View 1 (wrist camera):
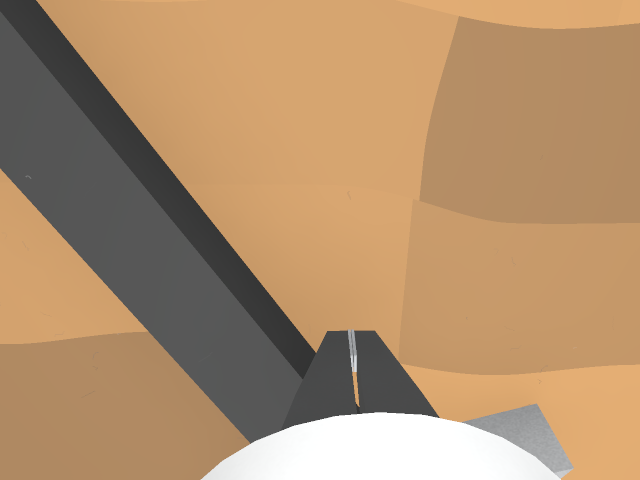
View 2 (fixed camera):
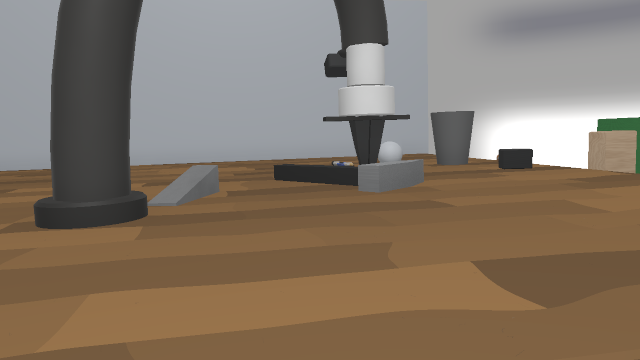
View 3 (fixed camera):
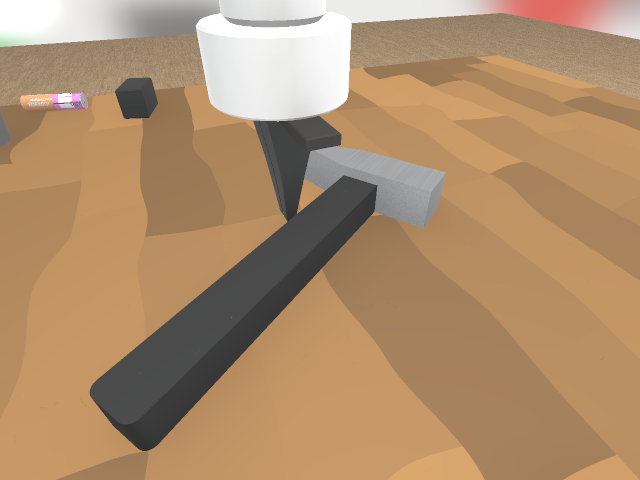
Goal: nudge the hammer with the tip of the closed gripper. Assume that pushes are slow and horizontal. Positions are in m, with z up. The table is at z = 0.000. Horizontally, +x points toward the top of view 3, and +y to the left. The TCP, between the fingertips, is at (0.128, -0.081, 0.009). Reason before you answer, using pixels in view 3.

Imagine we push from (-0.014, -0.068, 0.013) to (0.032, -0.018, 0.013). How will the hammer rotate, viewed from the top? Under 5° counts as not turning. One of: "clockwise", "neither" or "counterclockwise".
Center of mass: (366, 188)
Path: (228, 420) to (144, 325)
Looking along the push, its line passes 0.171 m left of the center of mass.
Pushing on the left turns it clockwise.
Answer: clockwise
